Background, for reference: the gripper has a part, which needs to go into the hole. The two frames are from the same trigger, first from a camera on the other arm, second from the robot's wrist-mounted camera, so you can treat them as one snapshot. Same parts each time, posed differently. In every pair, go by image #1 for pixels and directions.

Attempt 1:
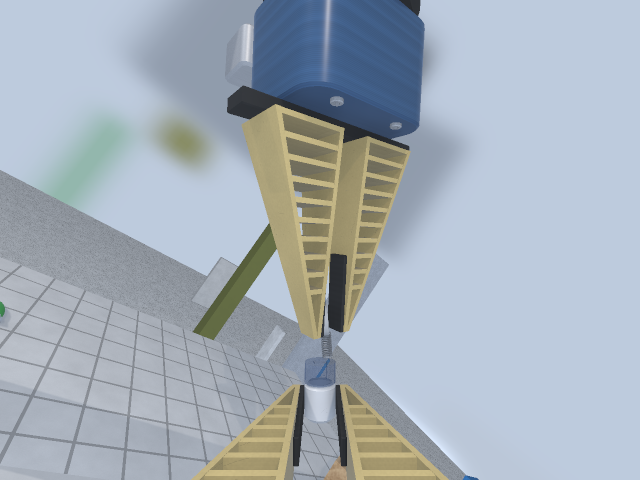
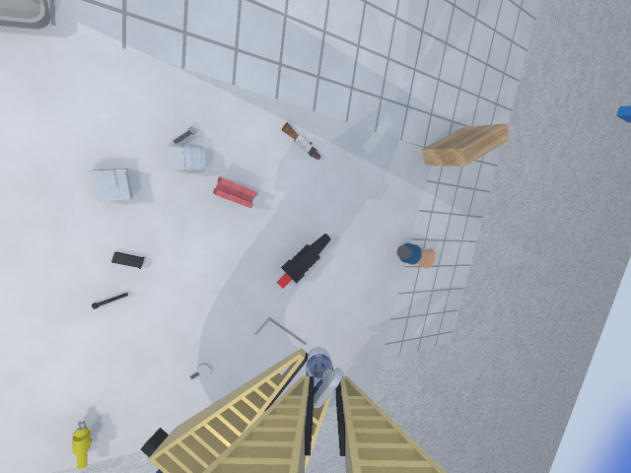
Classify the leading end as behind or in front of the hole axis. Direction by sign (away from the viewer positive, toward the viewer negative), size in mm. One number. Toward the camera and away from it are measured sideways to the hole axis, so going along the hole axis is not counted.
+2.5
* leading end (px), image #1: (327, 356)
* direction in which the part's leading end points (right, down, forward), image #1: [0.06, 1.00, -0.05]

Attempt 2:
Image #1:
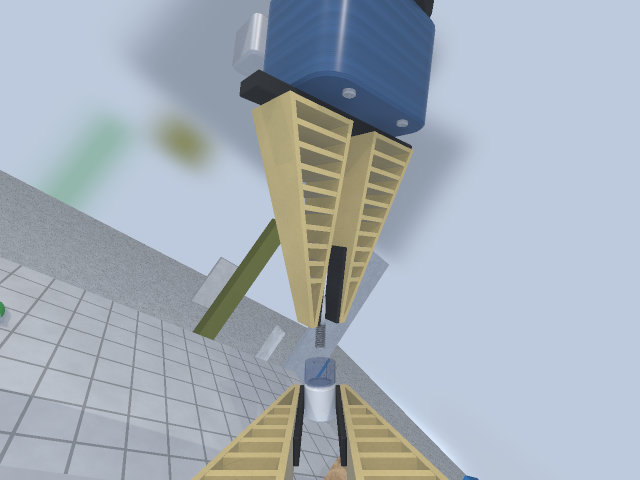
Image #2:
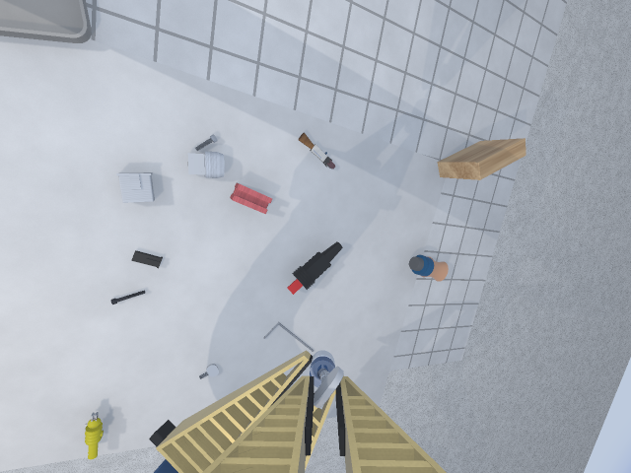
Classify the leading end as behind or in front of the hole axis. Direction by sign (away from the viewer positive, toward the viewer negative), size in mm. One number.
+1.7
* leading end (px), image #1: (320, 347)
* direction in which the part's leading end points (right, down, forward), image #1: [-0.04, 0.99, -0.16]

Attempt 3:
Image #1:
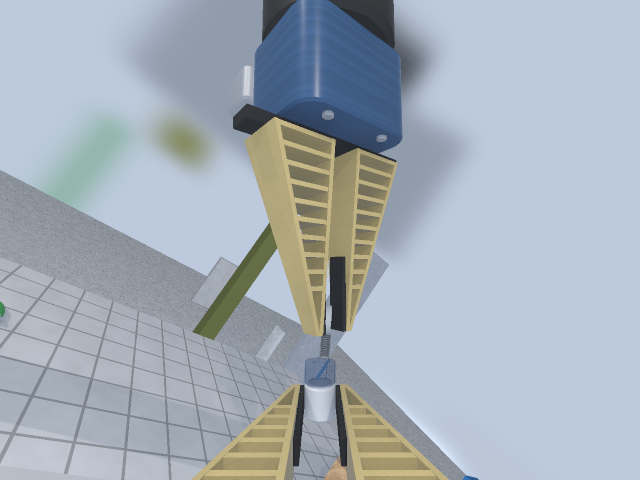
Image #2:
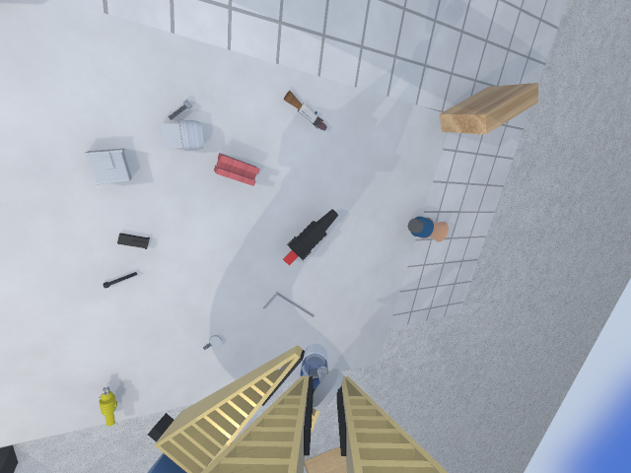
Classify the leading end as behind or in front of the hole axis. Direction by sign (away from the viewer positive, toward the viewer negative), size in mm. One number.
+4.2
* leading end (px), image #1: (324, 357)
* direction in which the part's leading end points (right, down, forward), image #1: [-0.10, 0.98, -0.18]

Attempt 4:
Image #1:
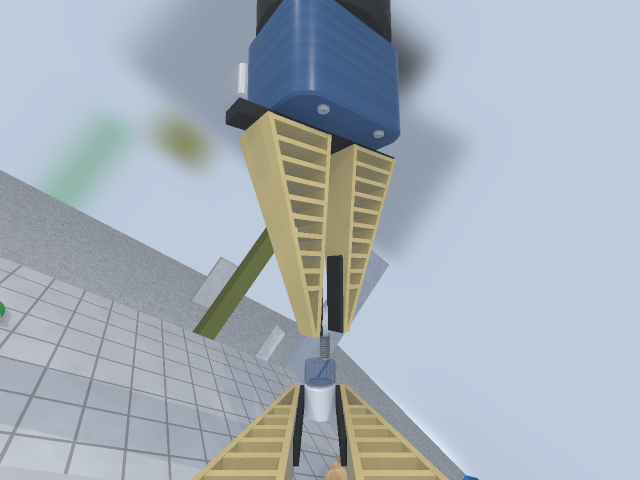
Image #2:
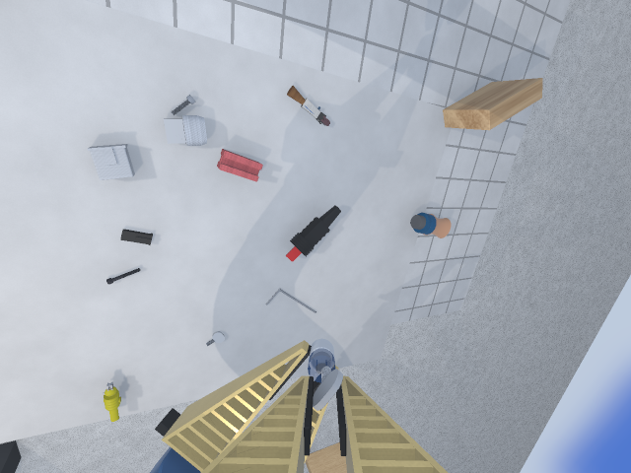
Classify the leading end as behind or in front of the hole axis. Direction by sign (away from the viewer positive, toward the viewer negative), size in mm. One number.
+1.3
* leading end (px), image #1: (324, 358)
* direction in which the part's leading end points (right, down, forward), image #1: [0.00, 0.99, -0.11]
